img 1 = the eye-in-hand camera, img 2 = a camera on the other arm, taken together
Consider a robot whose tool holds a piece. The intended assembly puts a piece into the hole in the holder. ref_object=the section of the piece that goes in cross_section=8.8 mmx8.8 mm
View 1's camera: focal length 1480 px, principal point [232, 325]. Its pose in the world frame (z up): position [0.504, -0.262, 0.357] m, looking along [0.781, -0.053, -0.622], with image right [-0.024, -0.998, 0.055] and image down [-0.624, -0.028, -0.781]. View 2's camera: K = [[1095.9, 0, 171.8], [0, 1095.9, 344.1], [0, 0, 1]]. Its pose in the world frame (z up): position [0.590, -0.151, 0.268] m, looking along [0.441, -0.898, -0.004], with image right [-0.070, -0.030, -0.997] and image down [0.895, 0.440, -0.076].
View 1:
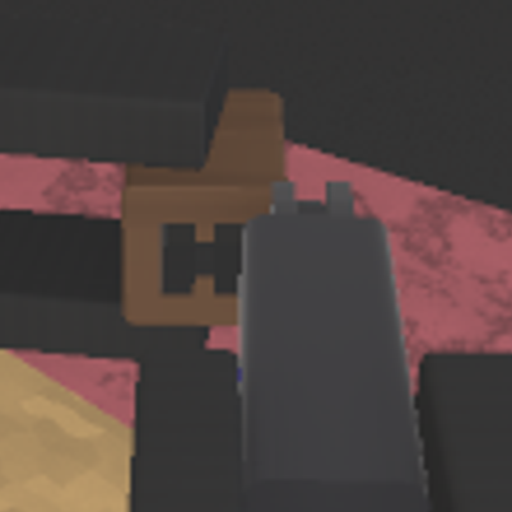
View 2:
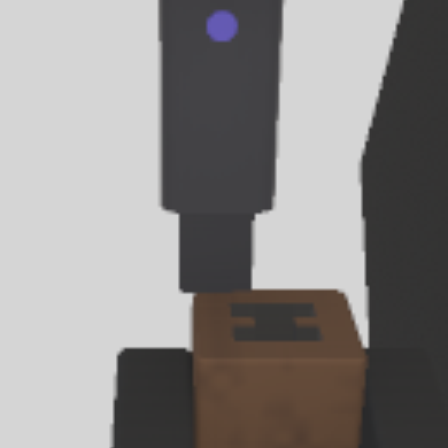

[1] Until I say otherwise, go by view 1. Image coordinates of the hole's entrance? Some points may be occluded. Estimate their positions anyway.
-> [204, 260]
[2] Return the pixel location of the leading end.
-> [309, 214]
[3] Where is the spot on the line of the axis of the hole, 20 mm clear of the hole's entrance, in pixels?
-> [203, 361]
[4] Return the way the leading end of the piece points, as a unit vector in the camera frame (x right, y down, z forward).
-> [0.01, -0.57, 0.82]
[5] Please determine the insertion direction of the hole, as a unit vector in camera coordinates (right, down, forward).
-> [-0.01, -0.57, 0.82]
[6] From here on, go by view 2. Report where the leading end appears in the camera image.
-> [214, 277]
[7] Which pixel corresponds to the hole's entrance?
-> [274, 322]
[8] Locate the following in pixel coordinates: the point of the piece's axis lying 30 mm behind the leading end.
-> [218, 36]
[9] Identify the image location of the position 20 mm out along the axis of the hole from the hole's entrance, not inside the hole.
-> [282, 156]
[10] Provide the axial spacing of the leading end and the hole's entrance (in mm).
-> 0.5 mm
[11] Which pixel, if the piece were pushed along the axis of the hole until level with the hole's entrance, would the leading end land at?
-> [214, 281]
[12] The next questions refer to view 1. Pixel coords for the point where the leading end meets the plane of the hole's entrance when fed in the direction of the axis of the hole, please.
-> [309, 212]
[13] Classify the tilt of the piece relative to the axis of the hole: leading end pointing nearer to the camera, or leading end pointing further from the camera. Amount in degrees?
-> 0°
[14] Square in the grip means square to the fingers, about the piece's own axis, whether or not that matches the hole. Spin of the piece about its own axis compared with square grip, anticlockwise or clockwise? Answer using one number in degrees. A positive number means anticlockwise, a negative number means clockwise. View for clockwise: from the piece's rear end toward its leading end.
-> 0
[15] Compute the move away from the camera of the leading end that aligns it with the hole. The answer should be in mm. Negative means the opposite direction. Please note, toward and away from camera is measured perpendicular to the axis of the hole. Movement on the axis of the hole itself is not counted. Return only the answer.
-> 5.8
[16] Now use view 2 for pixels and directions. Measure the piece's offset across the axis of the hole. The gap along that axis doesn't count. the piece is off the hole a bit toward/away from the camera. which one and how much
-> away, 11.3 mm
